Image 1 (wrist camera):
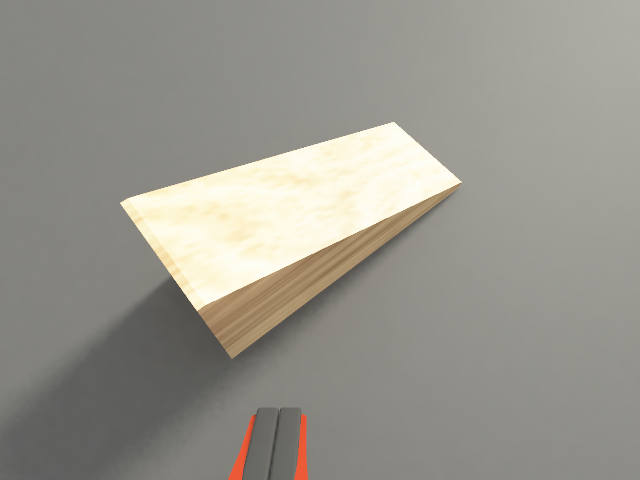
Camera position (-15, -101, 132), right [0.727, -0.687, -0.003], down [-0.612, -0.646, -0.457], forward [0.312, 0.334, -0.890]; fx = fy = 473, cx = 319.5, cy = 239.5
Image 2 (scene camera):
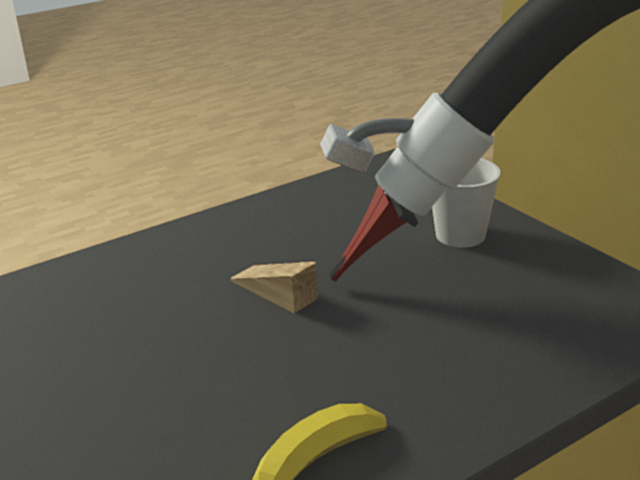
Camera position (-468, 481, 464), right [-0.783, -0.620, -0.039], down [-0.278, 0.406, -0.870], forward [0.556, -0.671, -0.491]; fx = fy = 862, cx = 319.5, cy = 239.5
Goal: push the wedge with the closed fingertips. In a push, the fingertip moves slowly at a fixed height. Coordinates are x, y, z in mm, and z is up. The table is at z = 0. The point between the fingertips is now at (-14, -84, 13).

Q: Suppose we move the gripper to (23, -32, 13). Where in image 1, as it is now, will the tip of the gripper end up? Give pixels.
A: (257, 197)

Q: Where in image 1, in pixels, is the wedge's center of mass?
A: (286, 230)

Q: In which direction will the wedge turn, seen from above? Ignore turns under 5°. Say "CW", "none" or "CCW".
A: CW

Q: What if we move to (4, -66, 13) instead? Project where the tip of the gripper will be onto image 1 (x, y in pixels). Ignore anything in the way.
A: (284, 316)

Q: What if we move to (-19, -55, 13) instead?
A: (189, 347)

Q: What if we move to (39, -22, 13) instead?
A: (273, 147)
